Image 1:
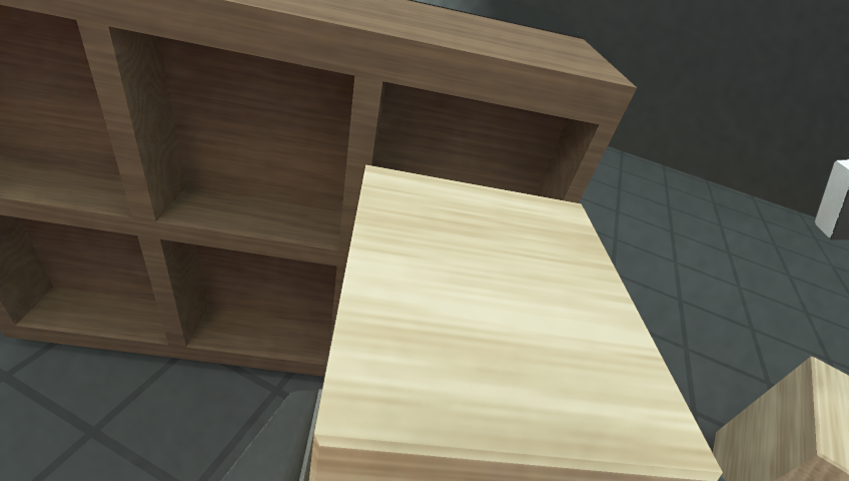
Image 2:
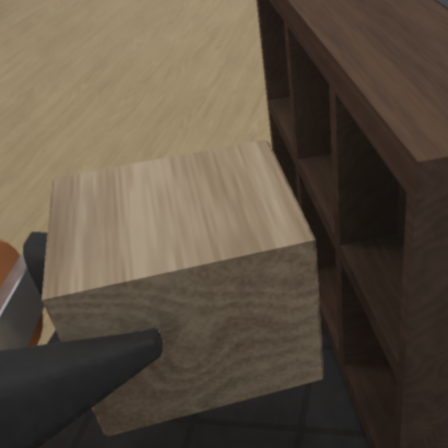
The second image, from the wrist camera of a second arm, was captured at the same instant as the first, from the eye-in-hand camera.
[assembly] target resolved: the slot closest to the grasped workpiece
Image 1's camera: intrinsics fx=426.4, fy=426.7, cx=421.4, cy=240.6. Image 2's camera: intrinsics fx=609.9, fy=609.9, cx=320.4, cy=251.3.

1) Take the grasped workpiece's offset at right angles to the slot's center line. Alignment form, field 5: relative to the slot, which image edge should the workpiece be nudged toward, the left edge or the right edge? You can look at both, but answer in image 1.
Right edge
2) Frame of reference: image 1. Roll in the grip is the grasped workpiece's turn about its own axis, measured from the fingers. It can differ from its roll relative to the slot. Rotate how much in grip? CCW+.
+16°
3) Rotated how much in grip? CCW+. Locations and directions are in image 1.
-16°
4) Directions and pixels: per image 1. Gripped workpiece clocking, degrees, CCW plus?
-16°
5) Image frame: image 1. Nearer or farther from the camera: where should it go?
nearer
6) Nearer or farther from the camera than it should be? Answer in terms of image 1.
farther
